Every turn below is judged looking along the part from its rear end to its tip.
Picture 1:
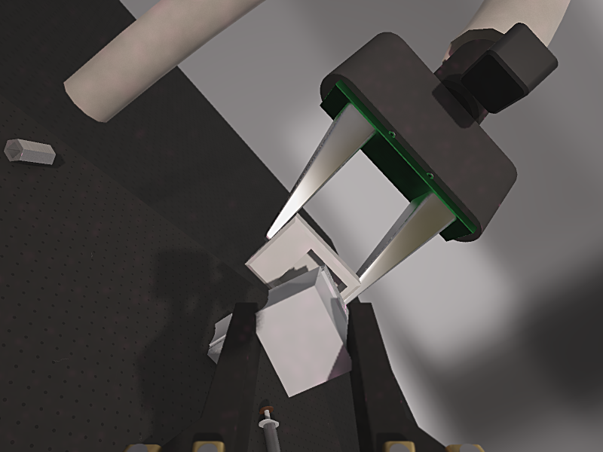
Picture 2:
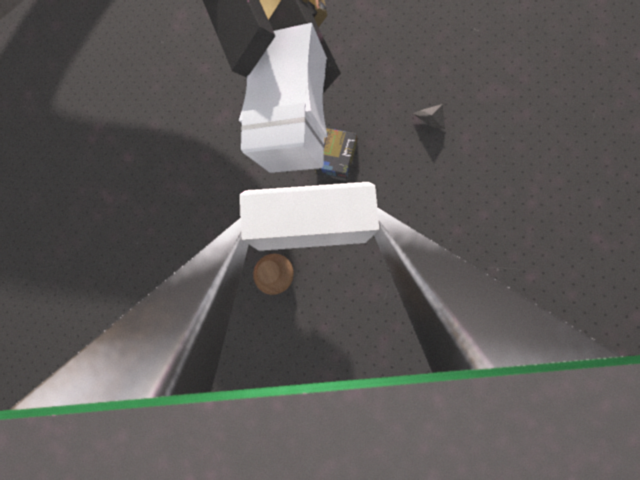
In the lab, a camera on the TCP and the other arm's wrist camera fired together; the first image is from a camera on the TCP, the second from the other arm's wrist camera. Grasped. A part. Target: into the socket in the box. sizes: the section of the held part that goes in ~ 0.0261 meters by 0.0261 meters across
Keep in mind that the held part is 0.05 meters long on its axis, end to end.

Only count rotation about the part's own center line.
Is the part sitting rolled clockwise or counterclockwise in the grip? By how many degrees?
26° counterclockwise
